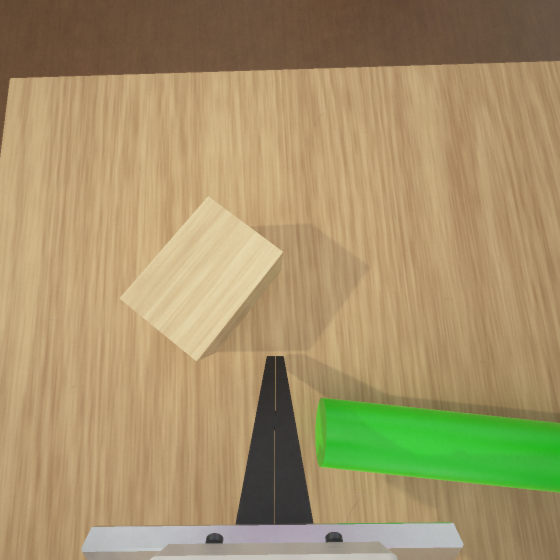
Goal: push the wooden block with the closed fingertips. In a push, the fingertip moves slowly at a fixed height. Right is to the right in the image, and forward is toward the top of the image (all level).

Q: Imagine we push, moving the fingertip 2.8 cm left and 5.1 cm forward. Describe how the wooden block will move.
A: It slides, and turns counterclockwise by about 20° (seen from above).
